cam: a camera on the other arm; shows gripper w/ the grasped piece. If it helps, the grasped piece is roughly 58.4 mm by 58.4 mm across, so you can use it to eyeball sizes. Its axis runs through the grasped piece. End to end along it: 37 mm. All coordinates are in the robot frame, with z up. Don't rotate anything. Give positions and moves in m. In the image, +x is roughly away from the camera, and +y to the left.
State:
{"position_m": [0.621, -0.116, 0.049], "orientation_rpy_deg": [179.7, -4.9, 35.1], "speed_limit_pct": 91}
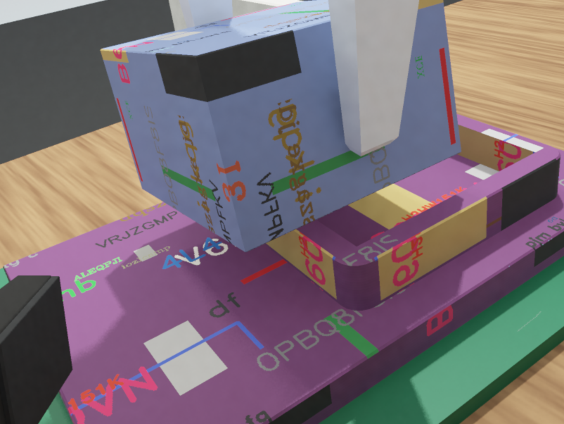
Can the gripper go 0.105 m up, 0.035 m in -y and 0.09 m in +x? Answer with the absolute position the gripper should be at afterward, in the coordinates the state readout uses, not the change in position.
[0.711, -0.151, 0.154]
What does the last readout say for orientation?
[179.7, -4.9, 35.1]
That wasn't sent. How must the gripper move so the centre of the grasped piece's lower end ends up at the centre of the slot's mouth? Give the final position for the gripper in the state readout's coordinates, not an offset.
[0.636, -0.137, 0.044]
